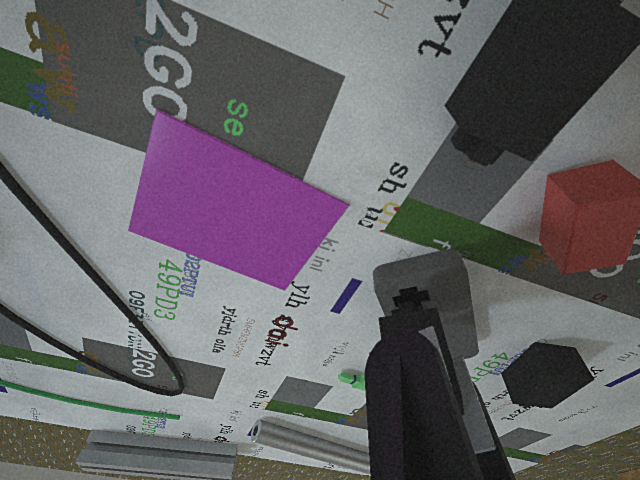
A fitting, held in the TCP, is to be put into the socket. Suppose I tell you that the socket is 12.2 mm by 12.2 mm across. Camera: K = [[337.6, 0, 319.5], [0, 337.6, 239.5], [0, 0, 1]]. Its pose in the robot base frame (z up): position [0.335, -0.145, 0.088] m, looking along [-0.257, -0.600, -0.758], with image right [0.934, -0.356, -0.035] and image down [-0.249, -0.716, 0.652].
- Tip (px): [407, 310]
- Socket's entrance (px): [411, 299]
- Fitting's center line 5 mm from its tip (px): [410, 322]
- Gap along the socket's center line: 2 mm
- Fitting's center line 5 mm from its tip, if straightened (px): [409, 322]
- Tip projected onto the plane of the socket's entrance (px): [406, 305]

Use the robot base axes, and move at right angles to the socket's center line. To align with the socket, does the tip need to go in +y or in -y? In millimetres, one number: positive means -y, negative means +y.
-3

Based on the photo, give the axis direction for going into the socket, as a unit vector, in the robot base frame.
[0.00, 0.00, -1.00]

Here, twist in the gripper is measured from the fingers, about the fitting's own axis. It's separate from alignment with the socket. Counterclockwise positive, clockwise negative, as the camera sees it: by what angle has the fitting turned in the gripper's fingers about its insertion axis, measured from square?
-21°

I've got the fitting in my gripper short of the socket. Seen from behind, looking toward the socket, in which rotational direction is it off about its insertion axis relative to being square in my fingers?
Clockwise

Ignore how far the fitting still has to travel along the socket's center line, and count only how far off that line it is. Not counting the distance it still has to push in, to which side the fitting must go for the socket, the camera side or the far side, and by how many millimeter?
To the camera side, 3 mm.

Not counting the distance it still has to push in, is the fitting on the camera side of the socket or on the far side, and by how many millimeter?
On the far side, 3 mm.

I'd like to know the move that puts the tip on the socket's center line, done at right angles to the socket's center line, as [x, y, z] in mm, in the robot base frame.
[2.4, 3.1, 0.0]

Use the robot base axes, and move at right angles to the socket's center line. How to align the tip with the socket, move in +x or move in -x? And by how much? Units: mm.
+x, 2 mm

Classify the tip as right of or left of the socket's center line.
Left

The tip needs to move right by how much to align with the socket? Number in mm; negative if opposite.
2
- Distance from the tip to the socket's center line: 4 mm
